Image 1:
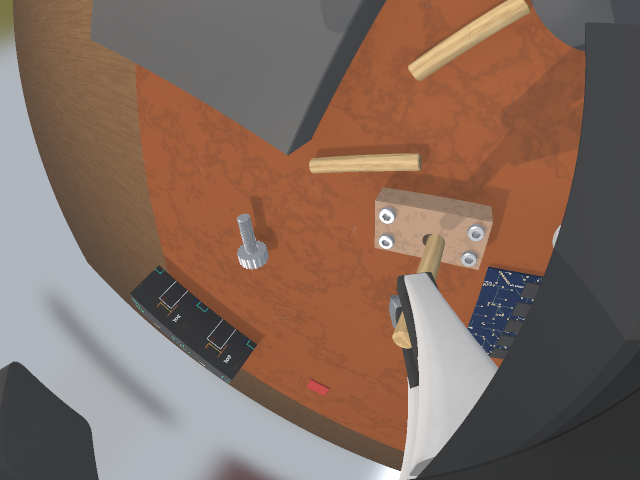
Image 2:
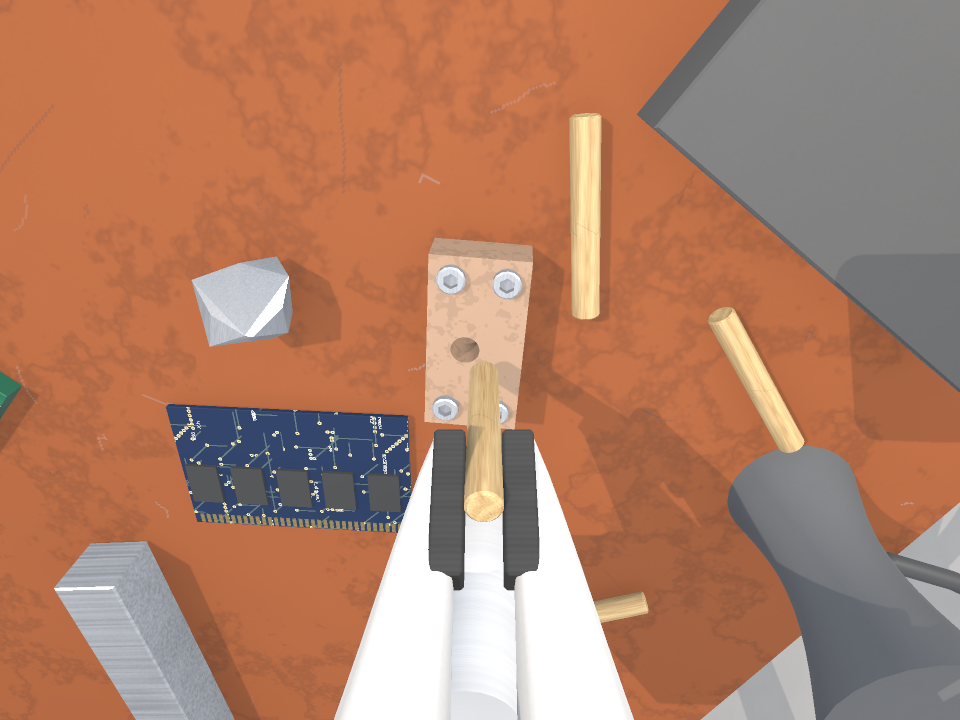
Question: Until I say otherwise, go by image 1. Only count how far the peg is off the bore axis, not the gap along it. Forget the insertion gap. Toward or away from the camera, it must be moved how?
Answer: Away from the camera
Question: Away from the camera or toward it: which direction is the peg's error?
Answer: Toward the camera.
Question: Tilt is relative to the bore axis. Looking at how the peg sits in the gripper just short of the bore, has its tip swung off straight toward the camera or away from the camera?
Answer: Its tip has swung 3° away from the camera.
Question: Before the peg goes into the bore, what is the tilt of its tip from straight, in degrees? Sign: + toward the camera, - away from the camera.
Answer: -3°
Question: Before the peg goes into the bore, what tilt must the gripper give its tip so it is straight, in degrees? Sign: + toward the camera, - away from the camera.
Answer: +3°
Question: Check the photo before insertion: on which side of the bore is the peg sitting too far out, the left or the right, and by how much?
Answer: The right, 2.2 mm
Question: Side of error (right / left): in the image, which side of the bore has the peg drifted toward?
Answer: Right
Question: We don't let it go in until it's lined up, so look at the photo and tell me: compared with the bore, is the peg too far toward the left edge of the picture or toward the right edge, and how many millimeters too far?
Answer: Toward the right edge, 2.2 mm
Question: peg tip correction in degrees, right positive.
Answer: -2
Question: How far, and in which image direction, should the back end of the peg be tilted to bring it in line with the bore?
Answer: 2° to the right
